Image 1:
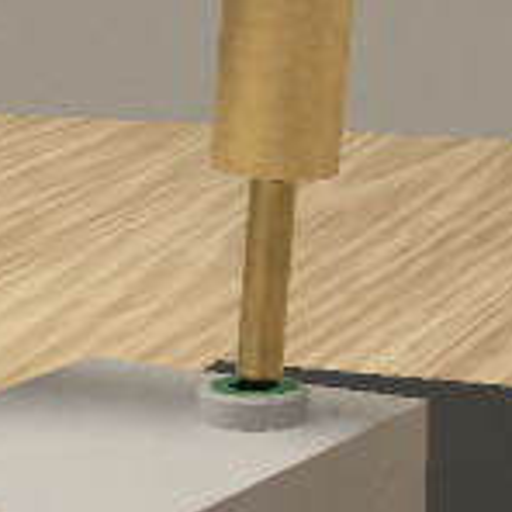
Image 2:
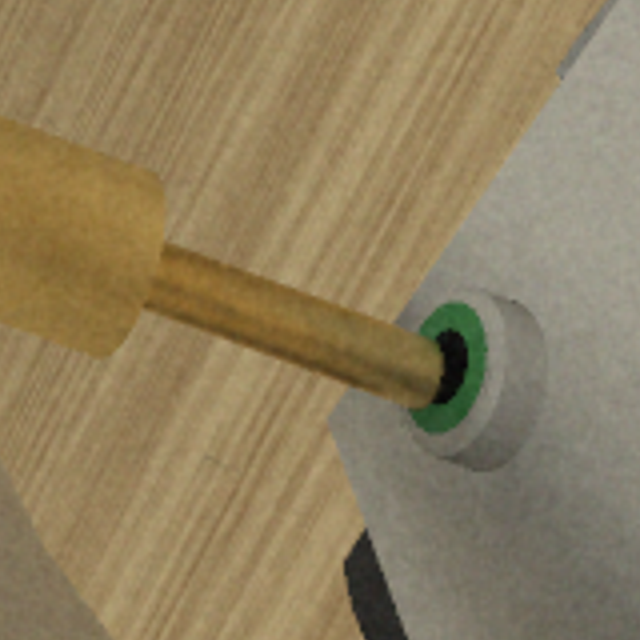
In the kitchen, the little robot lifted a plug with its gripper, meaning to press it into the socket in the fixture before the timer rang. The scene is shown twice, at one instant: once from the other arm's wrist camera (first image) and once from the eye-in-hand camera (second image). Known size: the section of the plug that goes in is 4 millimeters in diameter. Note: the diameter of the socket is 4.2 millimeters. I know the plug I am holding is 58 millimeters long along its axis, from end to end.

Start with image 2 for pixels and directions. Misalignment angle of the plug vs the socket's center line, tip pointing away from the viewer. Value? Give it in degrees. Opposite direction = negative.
-4

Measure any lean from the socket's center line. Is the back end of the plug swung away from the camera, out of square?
Yes
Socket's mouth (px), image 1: [253, 386]
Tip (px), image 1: [258, 381]
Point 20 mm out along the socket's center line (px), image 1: [255, 150]
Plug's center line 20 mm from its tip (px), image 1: [276, 145]
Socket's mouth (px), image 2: [445, 367]
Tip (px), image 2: [432, 378]
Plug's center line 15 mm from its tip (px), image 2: [174, 282]
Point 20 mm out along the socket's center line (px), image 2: [109, 240]
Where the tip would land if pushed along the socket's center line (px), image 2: [436, 379]
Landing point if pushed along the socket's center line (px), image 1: [258, 383]

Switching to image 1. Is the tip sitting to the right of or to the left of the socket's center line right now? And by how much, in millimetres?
0.4 mm right

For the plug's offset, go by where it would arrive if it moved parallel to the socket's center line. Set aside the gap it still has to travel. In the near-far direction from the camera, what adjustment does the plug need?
Move it nearer the camera.
